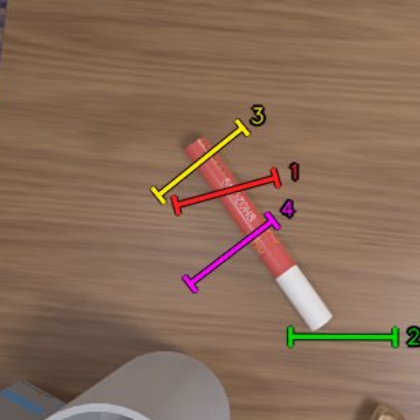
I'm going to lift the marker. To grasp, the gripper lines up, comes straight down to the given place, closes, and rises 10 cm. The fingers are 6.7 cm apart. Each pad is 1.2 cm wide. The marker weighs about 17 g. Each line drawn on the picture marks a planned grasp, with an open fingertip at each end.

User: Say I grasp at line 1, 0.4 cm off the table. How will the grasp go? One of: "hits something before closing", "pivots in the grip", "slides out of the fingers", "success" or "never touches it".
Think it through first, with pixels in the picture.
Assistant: Open fingertips: (176, 205) and (275, 177)
Way in: clear.
The fingers overlap it by 1.2 cm from their tips.
Width at the pads: 2.1 cm
Once gripped, the pads press on it head-on.
Weight: about 17 g
Center of mass: (258, 234), 3.5 cm horizontally from the middle of where it's gripped
The pads can hold that.
Answer: success
